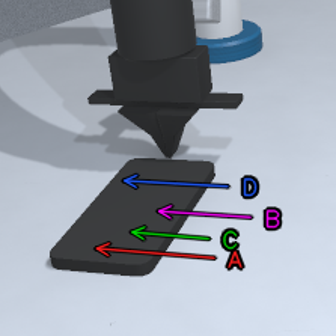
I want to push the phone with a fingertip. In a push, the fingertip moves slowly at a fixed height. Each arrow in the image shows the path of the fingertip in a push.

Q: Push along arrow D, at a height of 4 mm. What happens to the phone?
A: It slides, and turns counterclockwise by about 40° (seen from above).
